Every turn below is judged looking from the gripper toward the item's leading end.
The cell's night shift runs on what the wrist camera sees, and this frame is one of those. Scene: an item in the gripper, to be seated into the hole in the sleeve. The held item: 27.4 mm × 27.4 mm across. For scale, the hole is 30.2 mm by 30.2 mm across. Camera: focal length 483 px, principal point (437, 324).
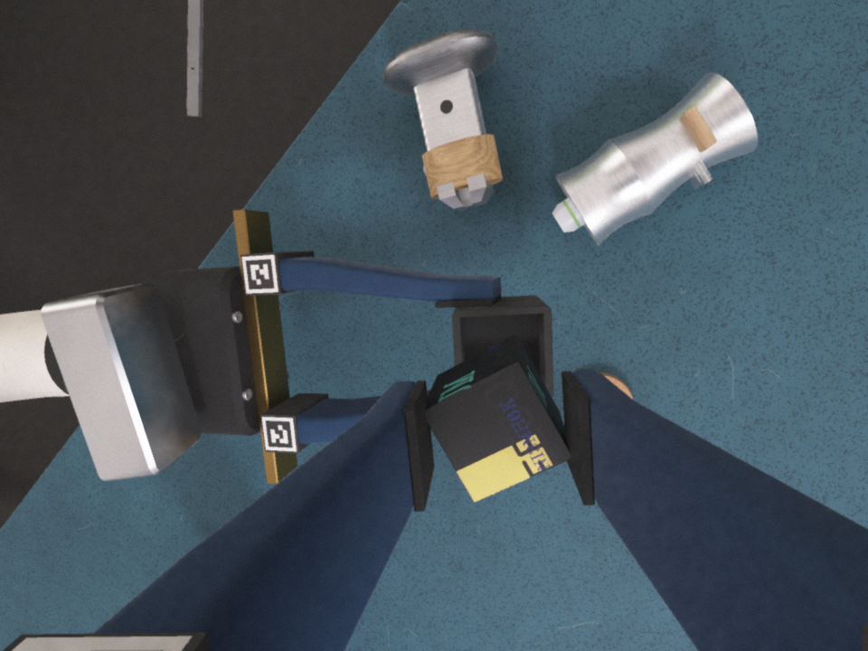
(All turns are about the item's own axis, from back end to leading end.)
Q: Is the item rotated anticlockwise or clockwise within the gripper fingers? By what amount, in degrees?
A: Anticlockwise, 24.8°

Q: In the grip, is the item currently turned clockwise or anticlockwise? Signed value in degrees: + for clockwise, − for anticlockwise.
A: -24.8
